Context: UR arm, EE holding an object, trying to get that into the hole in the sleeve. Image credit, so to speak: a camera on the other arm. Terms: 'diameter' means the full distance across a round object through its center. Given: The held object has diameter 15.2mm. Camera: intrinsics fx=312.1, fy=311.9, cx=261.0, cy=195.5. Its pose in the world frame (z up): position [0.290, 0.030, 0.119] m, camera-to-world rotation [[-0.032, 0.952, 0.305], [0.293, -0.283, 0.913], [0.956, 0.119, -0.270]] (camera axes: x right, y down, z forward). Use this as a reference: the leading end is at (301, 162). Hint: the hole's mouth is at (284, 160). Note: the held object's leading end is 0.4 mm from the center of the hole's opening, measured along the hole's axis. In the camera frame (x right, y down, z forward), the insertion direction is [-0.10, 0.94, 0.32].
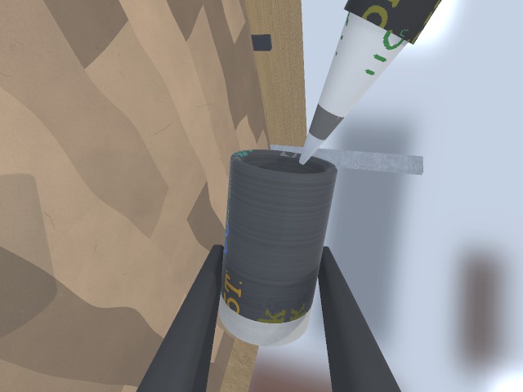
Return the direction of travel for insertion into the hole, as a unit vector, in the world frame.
[1.00, 0.00, -0.08]
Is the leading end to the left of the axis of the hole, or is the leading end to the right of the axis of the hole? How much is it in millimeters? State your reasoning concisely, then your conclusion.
Leading end at (301, 162), hole at (284, 160)
Gap along the axis ≈ 0.4 mm
Pushed straight in, it lands at (301, 164)
Its miss has a component of 17.7 px to the right
Scale that way ≈ 3.91 px/mm
Offset = 17.7 / 3.91 = 4.5 mm
=> right, 4.5 mm
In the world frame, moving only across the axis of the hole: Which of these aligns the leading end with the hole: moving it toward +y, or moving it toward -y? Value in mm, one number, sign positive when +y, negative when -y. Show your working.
Move to the right ≈ -4.5 mm, along [0.07, 0.17, 0.98]
Move away from the viewer ≈ 2.2 mm, along [-0.01, 0.98, -0.17]
y: -4.5 × 0.17 + 2.2 × 0.98 = 1.4 mm
=> 1.4
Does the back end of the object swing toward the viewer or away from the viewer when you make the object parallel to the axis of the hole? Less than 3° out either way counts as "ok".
away
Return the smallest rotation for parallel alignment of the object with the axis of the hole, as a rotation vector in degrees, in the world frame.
[-1, -21, -10]
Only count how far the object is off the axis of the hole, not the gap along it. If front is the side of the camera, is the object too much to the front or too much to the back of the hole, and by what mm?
Too much to the front, 2.2 mm.
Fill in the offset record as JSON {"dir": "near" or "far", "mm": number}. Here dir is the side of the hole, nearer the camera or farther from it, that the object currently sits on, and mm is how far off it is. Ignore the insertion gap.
{"dir": "near", "mm": 2.2}
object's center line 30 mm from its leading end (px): (369, 42)
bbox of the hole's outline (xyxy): [241, 151, 327, 172]
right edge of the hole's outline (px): (327, 166)
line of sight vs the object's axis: 66°
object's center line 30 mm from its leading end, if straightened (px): (321, 30)
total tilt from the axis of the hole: 23°
